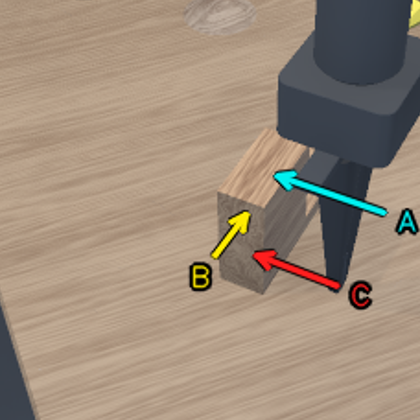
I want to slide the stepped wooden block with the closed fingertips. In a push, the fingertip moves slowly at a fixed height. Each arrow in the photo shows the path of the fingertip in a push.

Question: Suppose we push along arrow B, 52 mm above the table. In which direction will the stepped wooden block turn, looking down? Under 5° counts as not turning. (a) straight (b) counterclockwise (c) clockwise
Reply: a

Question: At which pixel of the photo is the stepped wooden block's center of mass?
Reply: (273, 204)

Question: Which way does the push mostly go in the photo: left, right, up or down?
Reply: up
